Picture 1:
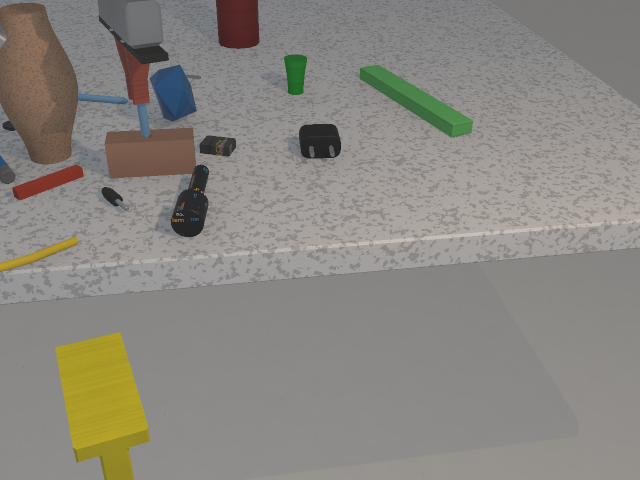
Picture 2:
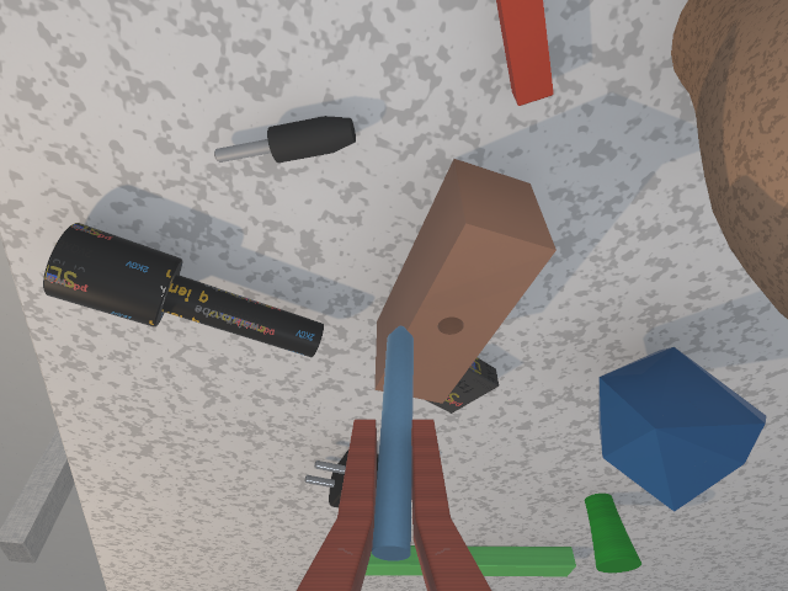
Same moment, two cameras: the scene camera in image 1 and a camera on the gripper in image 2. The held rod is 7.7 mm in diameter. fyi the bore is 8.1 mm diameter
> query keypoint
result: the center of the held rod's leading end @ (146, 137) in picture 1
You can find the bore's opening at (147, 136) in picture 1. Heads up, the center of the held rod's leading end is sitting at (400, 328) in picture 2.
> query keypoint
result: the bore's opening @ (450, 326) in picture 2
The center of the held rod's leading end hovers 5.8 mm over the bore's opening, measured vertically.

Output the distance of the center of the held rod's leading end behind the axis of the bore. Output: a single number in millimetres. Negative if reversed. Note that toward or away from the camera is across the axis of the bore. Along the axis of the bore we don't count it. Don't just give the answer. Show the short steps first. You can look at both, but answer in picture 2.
Picture 2: tip at (400, 328), bore at (450, 326)
Picture 1: tip at (146, 137), bore at (147, 136)
Let g be the gap along the axis, d the offset away from picture 2's camera, and s the offset to the right in picture 2
s ≈ -15.1 mm
In picture 2 it looks -0.8 mm out along the axis: 0.74 g + 0.67 d + 0.05 s = -0.8
In picture 1 it looks -1.3 mm across the axis (right is positive): 0.94 d - 0.34 s = -1.3
Solving: g = 6.1 mm, d = -6.8 mm
Answer: -6.8

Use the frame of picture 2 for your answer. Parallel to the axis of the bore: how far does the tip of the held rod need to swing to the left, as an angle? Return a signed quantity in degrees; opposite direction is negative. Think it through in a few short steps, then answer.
Tip at (400, 328)
50 mm back along its center line: (393, 493)
If it were straight, that would be at (403, 497)
The difference has a component of 8.7 px to the left
At about 4.55 px/mm, that's 8.7 / 4.55 = 1.9 mm
Its rear end leans asin(1.9 / 50) = 2° that way, so its tip points to the right
Answer: +2

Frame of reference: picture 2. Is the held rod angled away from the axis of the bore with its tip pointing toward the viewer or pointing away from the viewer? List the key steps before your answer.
If it were straight, the held rod would be seen about 48° from end-on
It's seen about 46° from end-on
Its rear end leans 48 - 46 = 2° toward the viewer, so its tip points away from the viewer
Answer: away
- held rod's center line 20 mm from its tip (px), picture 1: (143, 117)
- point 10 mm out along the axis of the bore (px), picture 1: (146, 126)
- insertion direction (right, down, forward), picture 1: [-0.02, 0.85, 0.53]
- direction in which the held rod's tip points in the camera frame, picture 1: [0.00, 0.81, 0.58]
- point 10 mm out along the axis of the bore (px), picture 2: (453, 350)
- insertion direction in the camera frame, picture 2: [0.00, -0.70, 0.72]
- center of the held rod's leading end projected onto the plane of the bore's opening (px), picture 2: (400, 314)
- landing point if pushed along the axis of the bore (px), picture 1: (147, 144)

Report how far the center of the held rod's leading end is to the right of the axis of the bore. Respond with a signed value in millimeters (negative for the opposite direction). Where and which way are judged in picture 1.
-1.3
